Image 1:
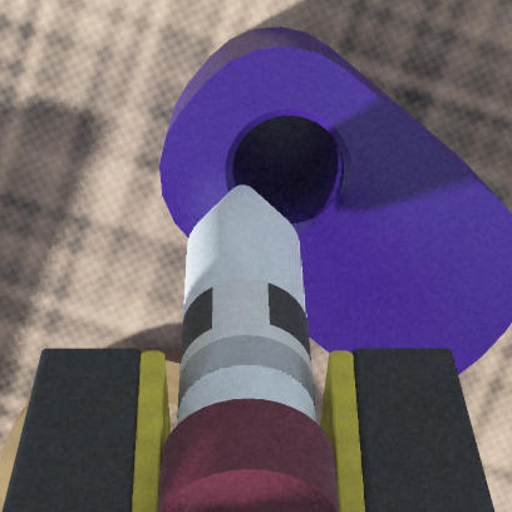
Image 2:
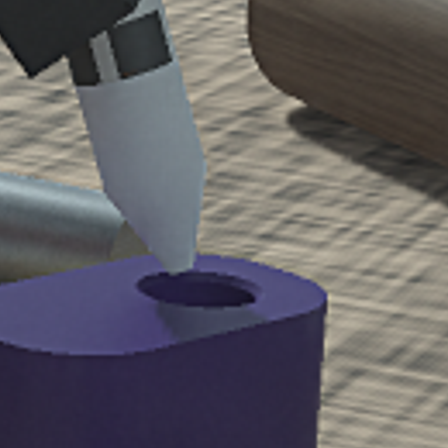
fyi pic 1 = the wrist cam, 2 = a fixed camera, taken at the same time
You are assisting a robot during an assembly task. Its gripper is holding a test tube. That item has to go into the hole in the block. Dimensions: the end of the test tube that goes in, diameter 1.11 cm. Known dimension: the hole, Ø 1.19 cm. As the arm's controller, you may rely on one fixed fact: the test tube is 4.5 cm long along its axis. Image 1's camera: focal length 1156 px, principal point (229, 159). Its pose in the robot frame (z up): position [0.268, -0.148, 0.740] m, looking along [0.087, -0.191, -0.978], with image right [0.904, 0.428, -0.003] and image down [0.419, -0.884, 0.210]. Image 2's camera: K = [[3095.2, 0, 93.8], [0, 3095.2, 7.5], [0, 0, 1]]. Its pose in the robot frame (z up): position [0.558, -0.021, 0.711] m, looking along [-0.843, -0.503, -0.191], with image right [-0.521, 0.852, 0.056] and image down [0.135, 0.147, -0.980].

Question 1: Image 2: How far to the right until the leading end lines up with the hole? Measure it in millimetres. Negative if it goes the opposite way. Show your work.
Leading end at (180, 269), hole at (200, 289)
Gap along the axis ≈ 0.6 mm
Pushed straight in, it lands at (180, 274)
Its miss has a component of 21.0 px to the left
Scale that way ≈ 9.54 px/mm
Offset = 21.0 / 9.54 = 2.2 mm
Final answer: 2.2

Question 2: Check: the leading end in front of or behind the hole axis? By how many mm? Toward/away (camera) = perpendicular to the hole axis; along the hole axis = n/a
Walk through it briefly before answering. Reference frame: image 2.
Image 2: leading end at (180, 269), hole at (200, 289)
Image 1: leading end at (242, 196), hole at (288, 171)
Let g be the gap along the axis, d the offset away from image 2's camera, and s the offset to the right in image 2
s ≈ -2.2 mm
In image 2 it looks 2.0 mm out along the axis: 0.96 g + 0.28 d = 2.0
In image 1 it looks -5.3 mm across the axis (right is positive): -0.99 d + 0.16 s = -5.3
Solving: g = 0.6 mm, d = 5.0 mm
Final answer: 5.0 mm behind

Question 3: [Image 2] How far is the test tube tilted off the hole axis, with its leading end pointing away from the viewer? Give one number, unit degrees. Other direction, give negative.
-1

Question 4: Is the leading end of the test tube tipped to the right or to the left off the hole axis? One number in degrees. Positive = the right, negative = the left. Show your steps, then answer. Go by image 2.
Leading end at (180, 269)
20 mm back along its center line: (130, 89)
If it were straight, that would be at (192, 84)
The difference has a component of 60.8 px to the left
At about 9.57 px/mm, that's 60.8 / 9.57 = 6.4 mm
Its tail end leans asin(6.4 / 20) = 19° that way, so its leading end points to the right
Final answer: 19
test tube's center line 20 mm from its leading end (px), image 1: (244, 314)
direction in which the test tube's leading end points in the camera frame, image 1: [0.00, -0.51, 0.86]
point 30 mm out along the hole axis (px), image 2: (218, 6)
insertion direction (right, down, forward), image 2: [-0.06, 0.98, 0.19]
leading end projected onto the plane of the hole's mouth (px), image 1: (242, 194)

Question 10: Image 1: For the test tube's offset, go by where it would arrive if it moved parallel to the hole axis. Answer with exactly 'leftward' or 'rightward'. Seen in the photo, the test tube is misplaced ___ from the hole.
leftward

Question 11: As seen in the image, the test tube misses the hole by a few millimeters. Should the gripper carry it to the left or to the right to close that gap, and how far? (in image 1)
To the right, 4.9 mm
